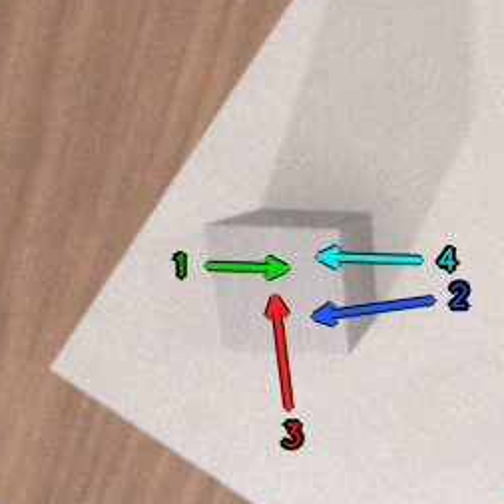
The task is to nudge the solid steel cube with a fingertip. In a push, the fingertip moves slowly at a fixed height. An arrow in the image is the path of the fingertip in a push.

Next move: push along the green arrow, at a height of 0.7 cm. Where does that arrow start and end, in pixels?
From [208, 265] to [284, 268]

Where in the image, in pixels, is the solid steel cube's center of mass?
[302, 277]

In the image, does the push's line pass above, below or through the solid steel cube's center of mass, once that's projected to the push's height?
Through it

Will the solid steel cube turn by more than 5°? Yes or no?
No
